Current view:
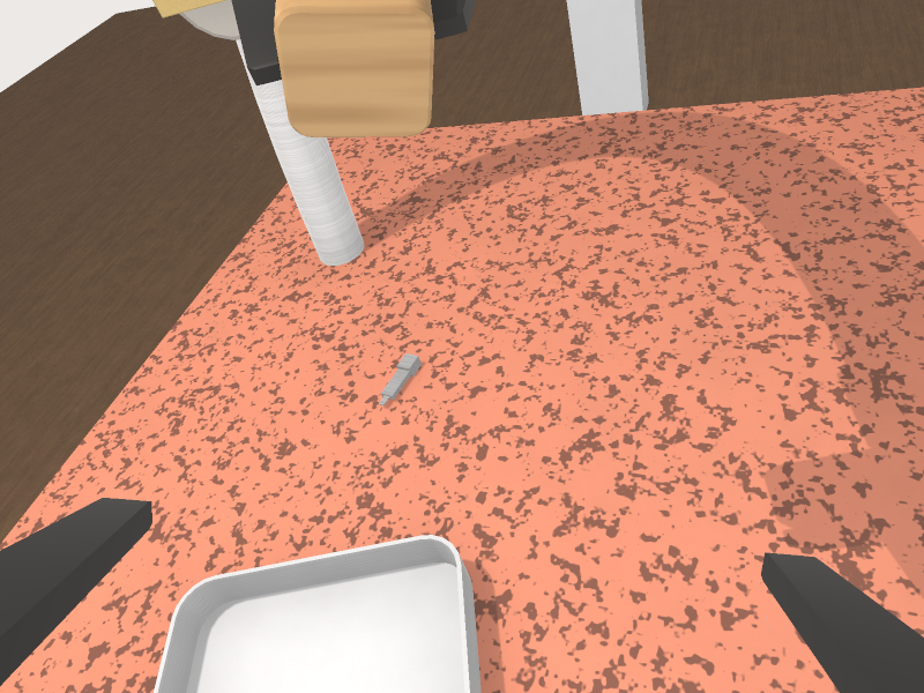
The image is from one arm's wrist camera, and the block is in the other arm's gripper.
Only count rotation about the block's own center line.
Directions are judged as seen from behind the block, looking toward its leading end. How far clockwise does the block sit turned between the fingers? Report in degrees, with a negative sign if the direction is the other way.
-16
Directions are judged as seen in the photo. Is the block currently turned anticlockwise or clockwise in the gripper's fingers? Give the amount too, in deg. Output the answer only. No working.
16° clockwise
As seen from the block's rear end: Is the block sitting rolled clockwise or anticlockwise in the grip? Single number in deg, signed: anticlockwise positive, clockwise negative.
16
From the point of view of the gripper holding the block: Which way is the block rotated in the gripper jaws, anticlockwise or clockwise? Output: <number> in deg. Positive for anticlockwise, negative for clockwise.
16
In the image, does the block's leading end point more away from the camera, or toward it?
Toward
